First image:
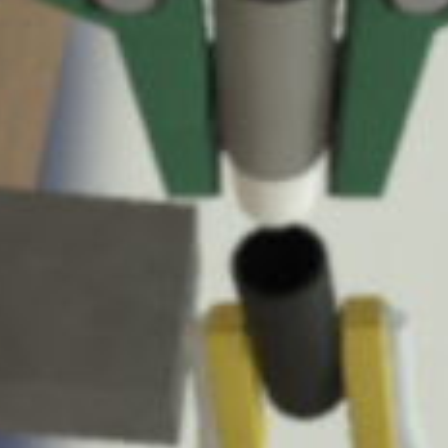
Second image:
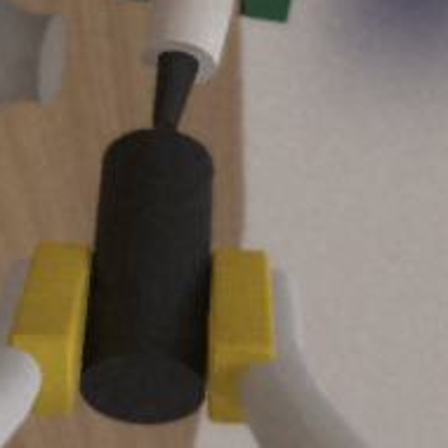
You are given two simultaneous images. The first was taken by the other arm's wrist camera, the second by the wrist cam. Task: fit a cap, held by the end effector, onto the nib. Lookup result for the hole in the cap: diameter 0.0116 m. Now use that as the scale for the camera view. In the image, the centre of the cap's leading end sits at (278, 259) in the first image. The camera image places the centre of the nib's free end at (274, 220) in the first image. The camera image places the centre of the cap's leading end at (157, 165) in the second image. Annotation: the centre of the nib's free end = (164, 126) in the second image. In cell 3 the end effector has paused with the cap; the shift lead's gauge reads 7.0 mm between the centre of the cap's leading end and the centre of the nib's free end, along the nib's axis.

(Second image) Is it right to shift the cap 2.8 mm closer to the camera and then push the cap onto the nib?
Not yet. That move goes the wrong way. Swing the cap's back end 6 degrees left and 15 degrees farther from the camera, pivoting on its leading end. Shift the cap 2.8 mm farther from the camera. Then push it straight on.
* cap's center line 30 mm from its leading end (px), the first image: (304, 372)
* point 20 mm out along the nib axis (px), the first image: (274, 274)
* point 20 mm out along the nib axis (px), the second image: (132, 270)
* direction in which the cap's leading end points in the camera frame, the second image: [0.07, -0.76, 0.65]
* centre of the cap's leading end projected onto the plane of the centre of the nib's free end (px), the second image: (168, 116)
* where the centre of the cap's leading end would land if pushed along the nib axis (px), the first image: (278, 239)
